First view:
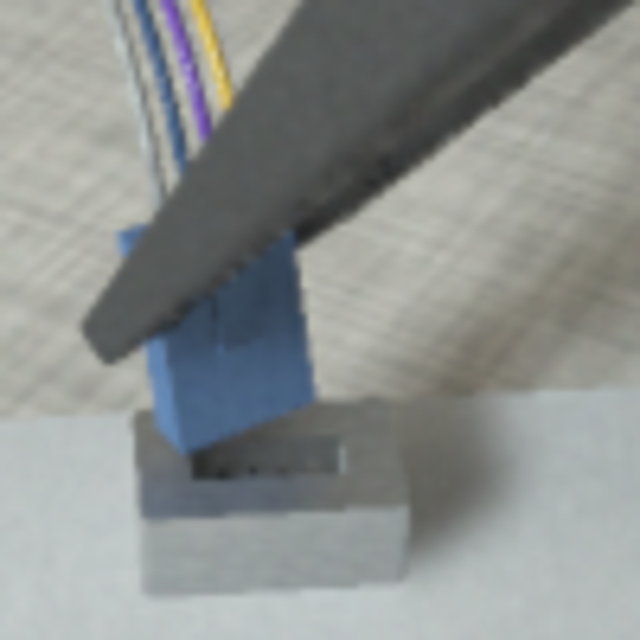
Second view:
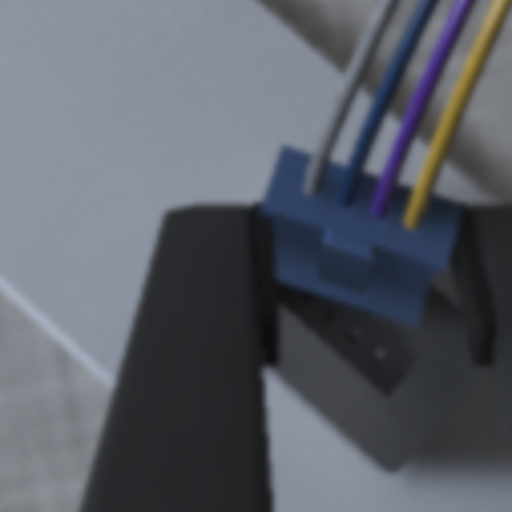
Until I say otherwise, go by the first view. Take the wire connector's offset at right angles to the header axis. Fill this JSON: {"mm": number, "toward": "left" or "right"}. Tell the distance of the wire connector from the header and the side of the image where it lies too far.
{"mm": 3.0, "toward": "left"}
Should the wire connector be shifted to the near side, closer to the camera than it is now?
Yes
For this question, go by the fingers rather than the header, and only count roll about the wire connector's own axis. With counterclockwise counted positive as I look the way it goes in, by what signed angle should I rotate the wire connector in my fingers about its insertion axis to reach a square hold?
19.4°
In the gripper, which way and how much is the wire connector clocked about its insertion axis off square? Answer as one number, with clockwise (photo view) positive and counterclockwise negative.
19.4°
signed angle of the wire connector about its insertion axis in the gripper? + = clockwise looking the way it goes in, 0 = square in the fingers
+19.4°
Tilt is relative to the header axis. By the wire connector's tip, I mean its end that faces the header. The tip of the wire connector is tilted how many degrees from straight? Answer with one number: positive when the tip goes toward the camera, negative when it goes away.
+6.3°
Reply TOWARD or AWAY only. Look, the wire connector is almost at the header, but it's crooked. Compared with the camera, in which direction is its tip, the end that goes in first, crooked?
TOWARD
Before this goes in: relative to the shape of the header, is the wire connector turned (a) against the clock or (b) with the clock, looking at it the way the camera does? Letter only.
a
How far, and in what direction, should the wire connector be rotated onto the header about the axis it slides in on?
22.4 degrees clockwise
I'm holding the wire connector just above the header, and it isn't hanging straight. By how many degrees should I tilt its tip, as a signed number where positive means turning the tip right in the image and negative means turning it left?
-7.8°
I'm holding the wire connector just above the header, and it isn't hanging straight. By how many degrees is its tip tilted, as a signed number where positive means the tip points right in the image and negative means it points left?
7.8°
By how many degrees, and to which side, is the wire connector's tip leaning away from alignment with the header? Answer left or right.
7.8 degrees, right
